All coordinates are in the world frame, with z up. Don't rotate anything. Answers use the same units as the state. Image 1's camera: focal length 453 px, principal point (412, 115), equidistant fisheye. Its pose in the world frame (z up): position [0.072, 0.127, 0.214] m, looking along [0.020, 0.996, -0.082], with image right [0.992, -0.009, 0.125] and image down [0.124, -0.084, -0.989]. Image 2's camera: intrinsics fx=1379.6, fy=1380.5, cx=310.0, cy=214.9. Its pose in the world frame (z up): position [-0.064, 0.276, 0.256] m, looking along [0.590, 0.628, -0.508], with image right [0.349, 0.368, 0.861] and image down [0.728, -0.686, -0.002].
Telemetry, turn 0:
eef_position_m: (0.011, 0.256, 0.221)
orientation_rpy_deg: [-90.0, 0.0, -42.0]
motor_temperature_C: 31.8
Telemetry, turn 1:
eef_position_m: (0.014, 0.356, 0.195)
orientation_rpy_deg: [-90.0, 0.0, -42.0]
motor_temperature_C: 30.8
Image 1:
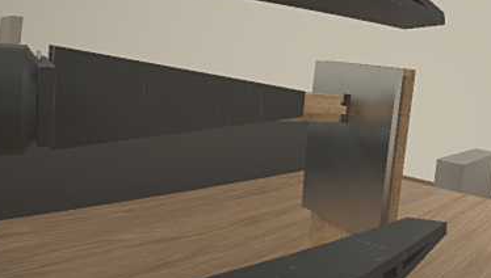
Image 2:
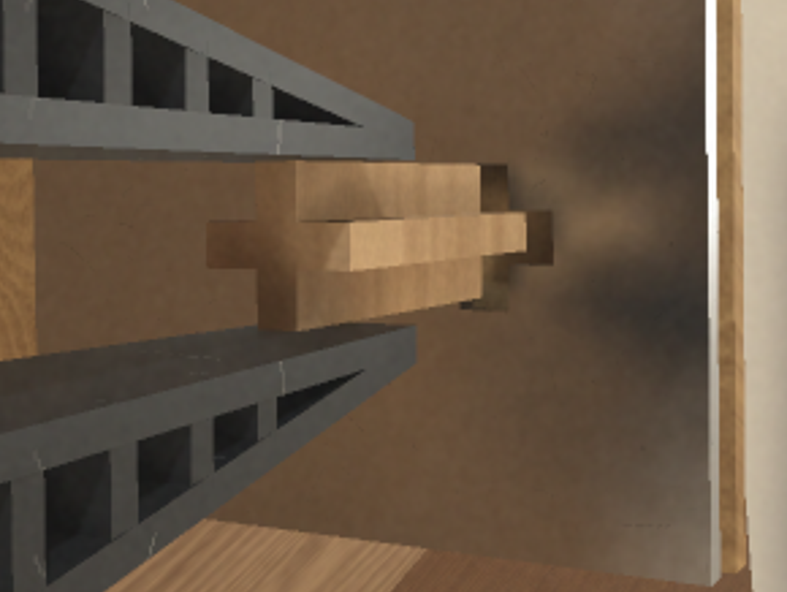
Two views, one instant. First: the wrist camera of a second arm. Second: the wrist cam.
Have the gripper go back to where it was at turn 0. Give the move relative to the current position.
(-0.003, -0.100, 0.026)
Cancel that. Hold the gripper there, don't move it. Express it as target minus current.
(0.000, 0.000, 0.000)
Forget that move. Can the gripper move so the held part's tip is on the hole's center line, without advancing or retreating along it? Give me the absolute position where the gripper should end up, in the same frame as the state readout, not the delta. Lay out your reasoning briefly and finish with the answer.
Now at (0.014, 0.356, 0.195)
Move by (0.001, -0.001, 0.000)
x: 0.014 + 0.001 = 0.015
y: 0.356 - 0.001 = 0.355
z: 0.195 + 0.000 = 0.195
=> (0.015, 0.355, 0.195)
